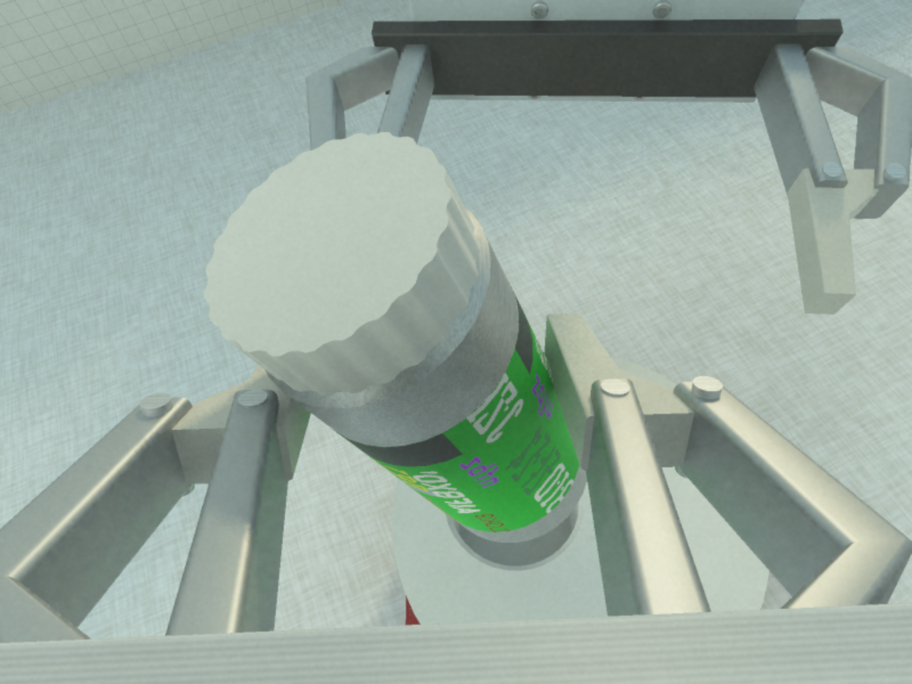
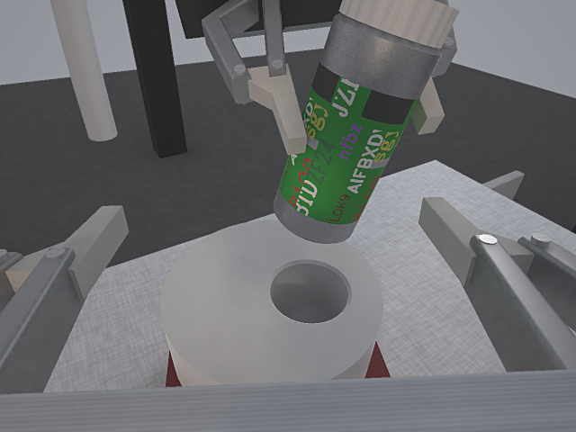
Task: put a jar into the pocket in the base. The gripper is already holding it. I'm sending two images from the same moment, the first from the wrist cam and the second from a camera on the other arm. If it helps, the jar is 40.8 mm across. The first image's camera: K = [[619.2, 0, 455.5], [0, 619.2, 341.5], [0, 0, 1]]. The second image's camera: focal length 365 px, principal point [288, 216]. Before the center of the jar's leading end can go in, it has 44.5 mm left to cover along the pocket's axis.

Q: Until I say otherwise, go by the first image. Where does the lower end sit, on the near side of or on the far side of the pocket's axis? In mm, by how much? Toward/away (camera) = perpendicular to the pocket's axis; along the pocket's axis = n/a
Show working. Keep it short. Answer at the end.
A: The first image: lower end at [513, 466], pocket at [513, 497]
The second image: lower end at [312, 218], pocket at [309, 288]
Let g be the gap along the axis, d the offset away from the first image's camera, and s the offset to the right in the first image
s ≈ 0.5 mm
In the first image it looks 8.0 mm out along the axis: 0.29 g + 0.96 d = 8.0
In the second image it looks 33.6 mm out along the axis: 0.67 g - 0.72 d - 0.18 s = 33.6
Solving: g = 44.7 mm, d = -5.2 mm
Answer: 5.2 mm to the near side
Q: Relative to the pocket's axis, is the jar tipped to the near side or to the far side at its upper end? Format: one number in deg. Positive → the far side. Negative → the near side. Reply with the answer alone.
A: 0
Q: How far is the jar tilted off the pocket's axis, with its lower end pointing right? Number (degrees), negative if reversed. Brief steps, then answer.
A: Lower end at [513, 466]
50 mm back along its center line: [446, 385]
If it were straight, that would be at [510, 379]
The difference has a component of 64.1 px left
At about 4.98 px/mm, that's 64.1 / 4.98 = 12.9 mm
Its upper end leans asin(12.9 / 50) = 15° that way, so its lower end points right
Answer: 15
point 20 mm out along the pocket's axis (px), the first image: [512, 477]
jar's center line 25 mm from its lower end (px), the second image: [329, 175]
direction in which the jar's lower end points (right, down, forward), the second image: [-0.28, 0.79, 0.55]
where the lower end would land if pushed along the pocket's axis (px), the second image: [306, 281]
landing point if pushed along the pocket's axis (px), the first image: [515, 513]
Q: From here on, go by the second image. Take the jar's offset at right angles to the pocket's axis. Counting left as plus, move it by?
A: -1.8 mm
